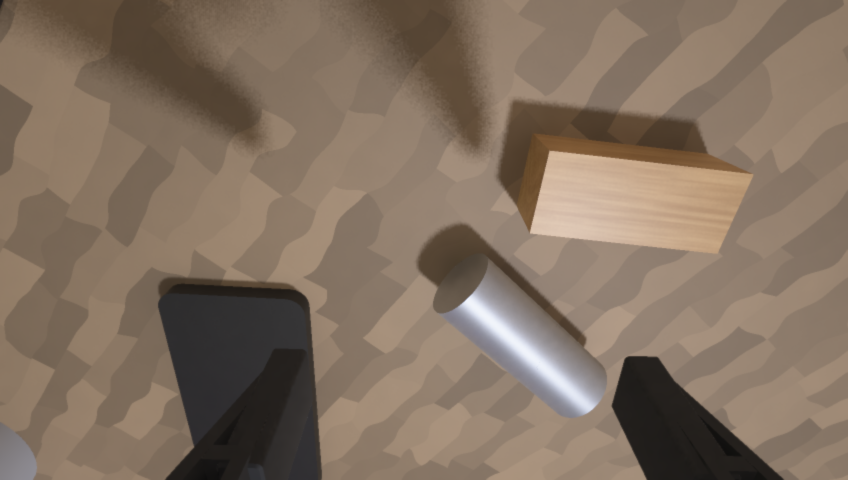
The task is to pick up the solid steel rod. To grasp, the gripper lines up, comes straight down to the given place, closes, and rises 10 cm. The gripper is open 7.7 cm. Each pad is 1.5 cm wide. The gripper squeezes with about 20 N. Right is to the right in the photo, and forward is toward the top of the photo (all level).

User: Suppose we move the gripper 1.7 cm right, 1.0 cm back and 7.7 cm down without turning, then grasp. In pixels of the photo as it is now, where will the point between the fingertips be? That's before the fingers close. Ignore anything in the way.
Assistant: (490, 265)

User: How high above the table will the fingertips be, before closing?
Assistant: 1.5 cm

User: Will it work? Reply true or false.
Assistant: false
